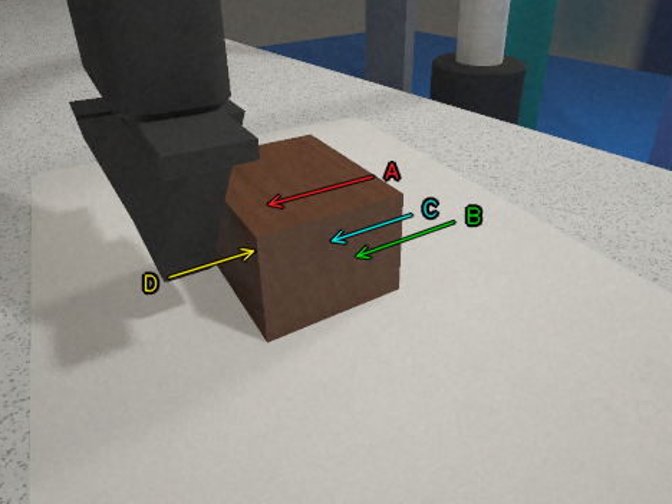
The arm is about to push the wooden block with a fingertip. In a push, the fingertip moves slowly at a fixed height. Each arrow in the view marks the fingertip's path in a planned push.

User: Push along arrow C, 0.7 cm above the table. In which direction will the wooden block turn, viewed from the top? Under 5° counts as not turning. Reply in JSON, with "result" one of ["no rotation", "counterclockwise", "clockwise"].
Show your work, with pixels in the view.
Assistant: The push goes from (411, 214) to (332, 240).
In the view, it goes mostly left.
The center of mass is at (292, 222). Projected to the push's height, it's at (294, 253).
The push's line passes through the center of mass.
Pushing left, through the center of mass, slides it with almost no turn.
Answer: {"result": "no rotation"}
